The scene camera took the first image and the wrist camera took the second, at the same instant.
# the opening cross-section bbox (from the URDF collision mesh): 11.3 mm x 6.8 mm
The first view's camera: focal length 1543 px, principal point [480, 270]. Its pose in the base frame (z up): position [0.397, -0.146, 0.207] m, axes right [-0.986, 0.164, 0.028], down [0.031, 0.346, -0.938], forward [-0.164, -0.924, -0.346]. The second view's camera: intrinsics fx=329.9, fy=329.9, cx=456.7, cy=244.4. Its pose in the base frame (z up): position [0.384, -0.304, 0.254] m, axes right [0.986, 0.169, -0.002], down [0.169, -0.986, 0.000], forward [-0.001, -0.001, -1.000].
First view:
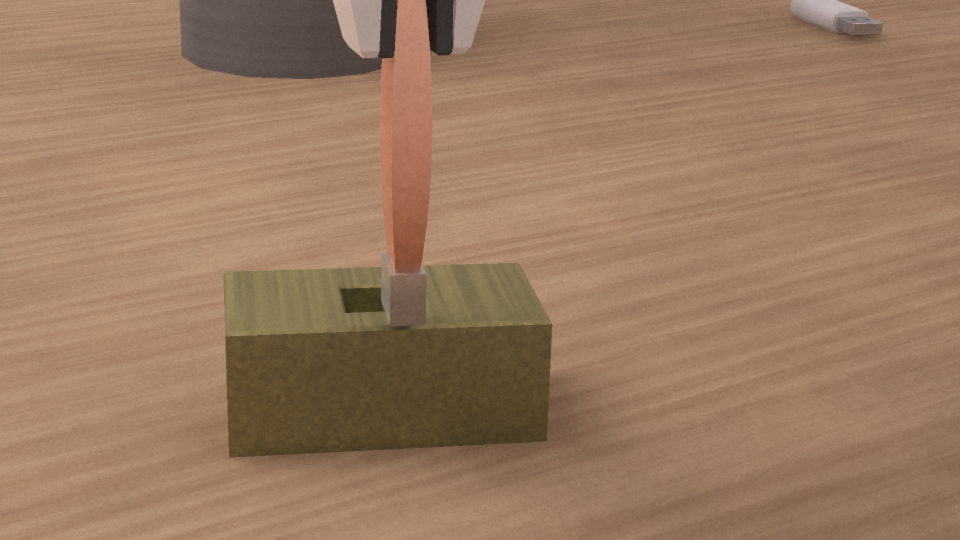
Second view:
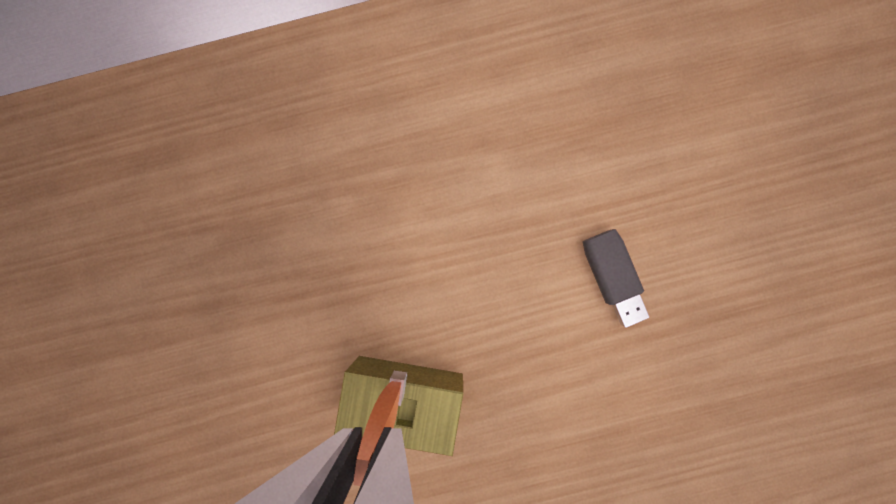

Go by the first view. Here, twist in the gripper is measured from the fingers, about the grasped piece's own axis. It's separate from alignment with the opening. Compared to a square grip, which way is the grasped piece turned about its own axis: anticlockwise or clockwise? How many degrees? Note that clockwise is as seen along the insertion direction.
Clockwise, 8 degrees

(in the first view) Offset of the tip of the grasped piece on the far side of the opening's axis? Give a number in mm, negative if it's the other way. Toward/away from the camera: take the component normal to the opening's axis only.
-12.3

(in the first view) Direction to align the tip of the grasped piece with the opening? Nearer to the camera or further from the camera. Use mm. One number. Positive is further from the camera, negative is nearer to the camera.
+12.3

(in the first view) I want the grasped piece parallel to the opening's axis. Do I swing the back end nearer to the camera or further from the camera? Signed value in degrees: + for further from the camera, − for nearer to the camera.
0

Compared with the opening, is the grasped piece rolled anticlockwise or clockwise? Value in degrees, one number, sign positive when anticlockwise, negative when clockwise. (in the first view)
+2

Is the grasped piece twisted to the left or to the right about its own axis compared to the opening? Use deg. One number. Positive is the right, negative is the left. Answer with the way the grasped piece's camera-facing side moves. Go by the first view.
+2

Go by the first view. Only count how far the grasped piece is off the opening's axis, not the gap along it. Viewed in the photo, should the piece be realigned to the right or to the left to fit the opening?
Left

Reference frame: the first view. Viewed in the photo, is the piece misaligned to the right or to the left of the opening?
Right
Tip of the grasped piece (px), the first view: [403, 314]
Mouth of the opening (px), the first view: [364, 298]
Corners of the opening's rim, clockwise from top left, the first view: [340, 286], [381, 284], [389, 310], [346, 311]
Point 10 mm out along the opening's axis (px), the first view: [364, 239]
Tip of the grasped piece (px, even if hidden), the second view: [399, 383]
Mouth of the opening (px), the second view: [406, 413]
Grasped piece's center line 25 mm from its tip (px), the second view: [385, 414]
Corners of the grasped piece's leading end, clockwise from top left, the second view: [394, 370], [407, 372], [403, 395], [391, 393]
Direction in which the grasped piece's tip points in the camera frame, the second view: [0.00, 0.00, 1.00]
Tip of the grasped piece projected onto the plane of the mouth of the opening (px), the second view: [400, 380]
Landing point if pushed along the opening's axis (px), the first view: [402, 327]
